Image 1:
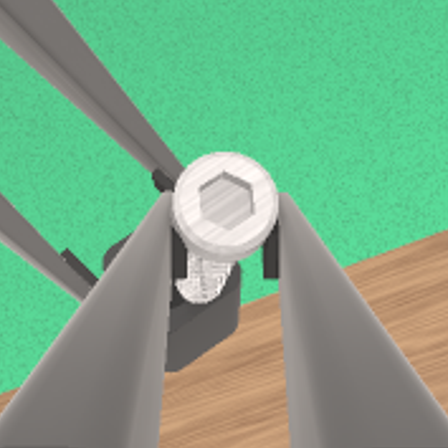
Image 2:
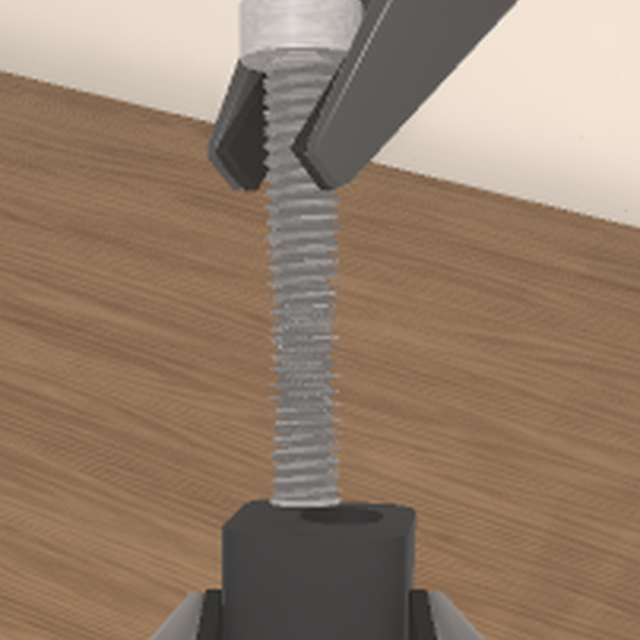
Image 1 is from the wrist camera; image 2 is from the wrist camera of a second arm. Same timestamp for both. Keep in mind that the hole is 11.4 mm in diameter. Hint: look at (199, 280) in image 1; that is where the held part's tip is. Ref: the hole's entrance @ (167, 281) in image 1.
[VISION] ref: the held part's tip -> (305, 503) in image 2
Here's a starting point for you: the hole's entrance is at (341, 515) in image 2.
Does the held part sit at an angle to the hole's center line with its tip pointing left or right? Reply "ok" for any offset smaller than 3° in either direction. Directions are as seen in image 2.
ok
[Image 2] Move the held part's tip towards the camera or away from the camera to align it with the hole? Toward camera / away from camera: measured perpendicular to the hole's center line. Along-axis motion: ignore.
towards
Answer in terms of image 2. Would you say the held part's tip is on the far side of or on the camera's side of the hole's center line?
far side
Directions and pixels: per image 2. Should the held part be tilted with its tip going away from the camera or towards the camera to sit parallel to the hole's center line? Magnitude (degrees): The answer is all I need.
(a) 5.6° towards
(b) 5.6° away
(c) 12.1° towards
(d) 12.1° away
b
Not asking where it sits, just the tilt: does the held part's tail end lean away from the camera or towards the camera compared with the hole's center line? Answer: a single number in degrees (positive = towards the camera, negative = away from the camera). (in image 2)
-5.6
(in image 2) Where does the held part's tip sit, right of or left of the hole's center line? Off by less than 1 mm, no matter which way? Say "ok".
left
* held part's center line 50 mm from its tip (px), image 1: (219, 222)
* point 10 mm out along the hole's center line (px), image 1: (164, 269)
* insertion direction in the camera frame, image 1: [-0.02, 0.29, 0.96]
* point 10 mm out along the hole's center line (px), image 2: (343, 440)
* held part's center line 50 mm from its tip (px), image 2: (301, 112)
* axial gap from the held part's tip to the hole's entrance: 0.6 mm
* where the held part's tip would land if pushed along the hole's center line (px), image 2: (305, 508)
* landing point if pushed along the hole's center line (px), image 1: (199, 280)
